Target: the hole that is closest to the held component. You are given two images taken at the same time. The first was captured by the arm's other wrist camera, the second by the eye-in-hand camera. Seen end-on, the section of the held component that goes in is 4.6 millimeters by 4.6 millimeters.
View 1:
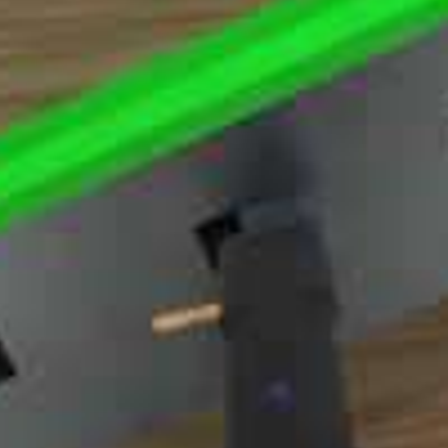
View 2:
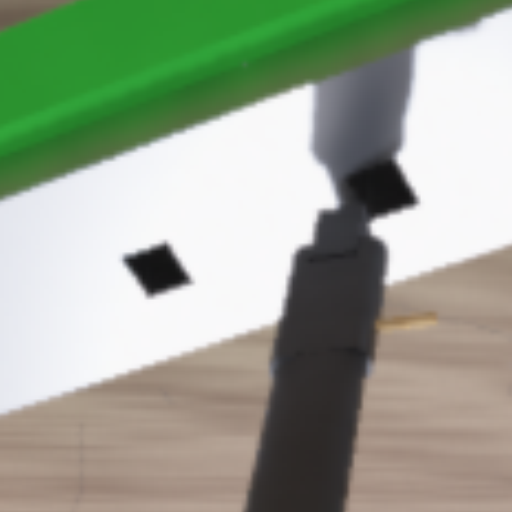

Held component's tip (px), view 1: x=273, y=227
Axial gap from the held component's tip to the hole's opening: 3 mm
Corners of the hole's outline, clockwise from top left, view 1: x=193, y=228, x=248, y=203, x=275, y=255, x=220, y=280
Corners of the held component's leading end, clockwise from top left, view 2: x=317, y=207, x=364, y=200, x=376, y=241, x=330, y=248
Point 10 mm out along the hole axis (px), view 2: x=372, y=254
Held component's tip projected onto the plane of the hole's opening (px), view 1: x=272, y=216
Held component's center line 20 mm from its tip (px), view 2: x=322, y=359
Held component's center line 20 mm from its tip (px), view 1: x=279, y=314
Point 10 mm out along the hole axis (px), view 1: x=236, y=283
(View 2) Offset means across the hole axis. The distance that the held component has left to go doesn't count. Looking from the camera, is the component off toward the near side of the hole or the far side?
Far side
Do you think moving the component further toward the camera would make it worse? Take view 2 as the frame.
No
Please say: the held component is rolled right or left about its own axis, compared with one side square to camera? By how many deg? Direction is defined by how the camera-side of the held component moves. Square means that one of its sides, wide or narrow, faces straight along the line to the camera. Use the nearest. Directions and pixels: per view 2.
24° left
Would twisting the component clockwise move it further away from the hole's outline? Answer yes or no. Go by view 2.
Yes
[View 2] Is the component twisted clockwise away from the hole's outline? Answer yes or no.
Yes
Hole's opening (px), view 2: x=383, y=190
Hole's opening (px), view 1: x=234, y=242
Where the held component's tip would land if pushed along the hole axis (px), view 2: x=350, y=208
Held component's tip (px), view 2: x=347, y=224
